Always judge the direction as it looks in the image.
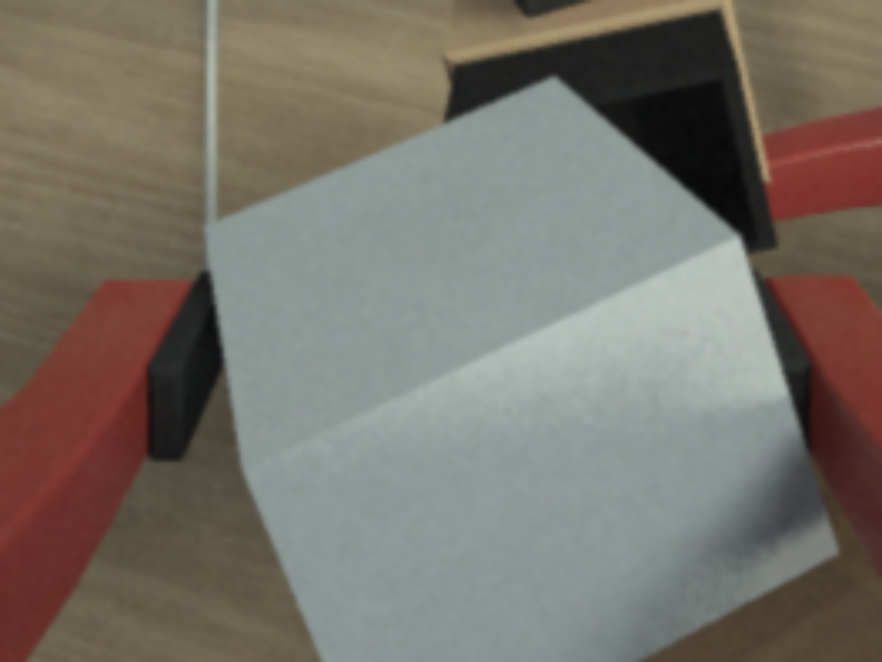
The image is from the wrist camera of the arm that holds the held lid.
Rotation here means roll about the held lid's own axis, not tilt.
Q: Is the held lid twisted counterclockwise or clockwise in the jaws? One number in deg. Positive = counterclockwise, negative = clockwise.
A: 18.8

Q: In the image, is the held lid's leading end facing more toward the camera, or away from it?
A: Away
